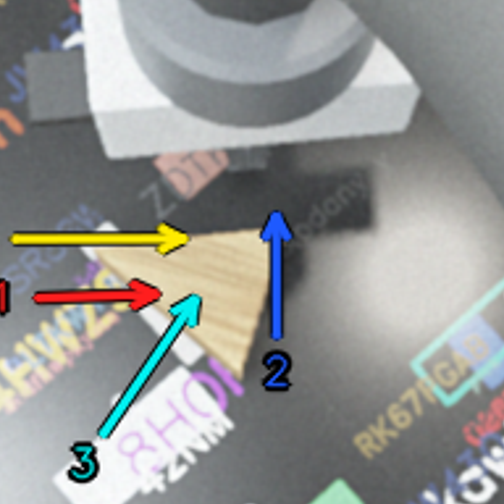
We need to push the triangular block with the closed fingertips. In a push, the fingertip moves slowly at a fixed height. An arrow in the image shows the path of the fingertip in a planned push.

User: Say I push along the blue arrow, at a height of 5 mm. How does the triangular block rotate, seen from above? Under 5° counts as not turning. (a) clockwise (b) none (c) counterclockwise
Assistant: c
